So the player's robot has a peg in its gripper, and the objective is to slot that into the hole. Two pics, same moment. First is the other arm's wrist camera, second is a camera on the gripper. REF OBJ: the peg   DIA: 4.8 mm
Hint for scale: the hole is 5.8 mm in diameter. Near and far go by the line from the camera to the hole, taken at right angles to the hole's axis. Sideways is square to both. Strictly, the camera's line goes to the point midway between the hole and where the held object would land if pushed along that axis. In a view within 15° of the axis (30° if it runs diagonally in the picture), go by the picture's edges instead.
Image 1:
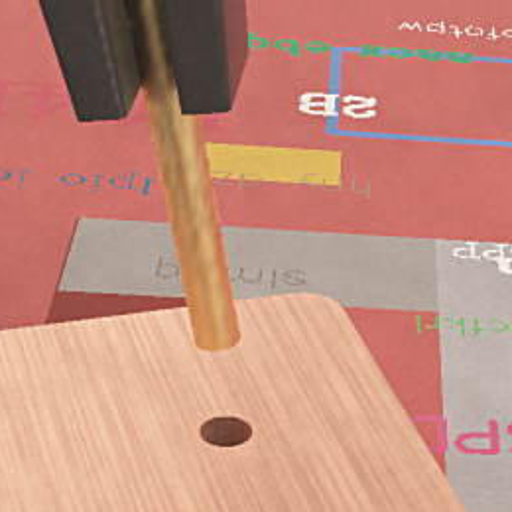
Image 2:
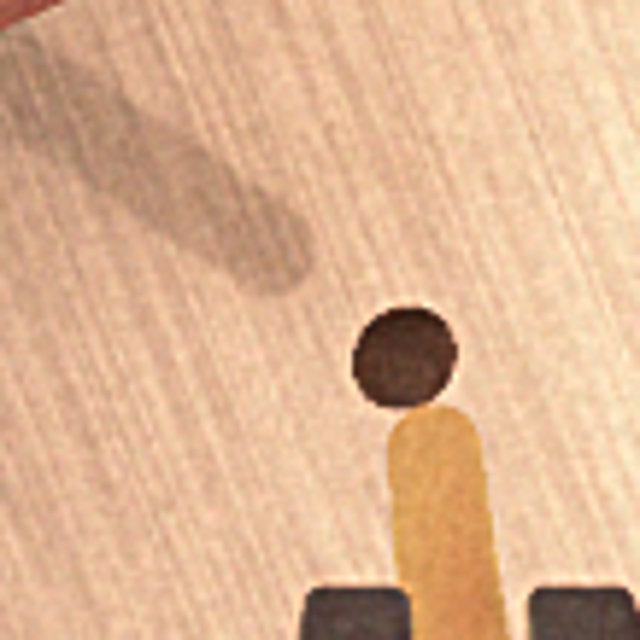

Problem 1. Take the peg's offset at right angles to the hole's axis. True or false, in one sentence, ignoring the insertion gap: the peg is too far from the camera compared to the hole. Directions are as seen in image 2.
False, it is not too far from the camera.
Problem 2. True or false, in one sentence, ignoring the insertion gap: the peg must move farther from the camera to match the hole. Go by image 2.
True, it must move farther from the camera.
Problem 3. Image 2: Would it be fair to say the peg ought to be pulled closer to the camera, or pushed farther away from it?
pushed
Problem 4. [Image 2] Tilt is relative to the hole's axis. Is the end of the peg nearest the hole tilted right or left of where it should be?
right
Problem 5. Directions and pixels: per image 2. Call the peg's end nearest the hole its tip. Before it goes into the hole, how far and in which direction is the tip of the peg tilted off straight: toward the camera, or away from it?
6° away from the camera
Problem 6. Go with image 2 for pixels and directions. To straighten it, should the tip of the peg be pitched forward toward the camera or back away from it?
The tip should be pitched forward toward the camera.
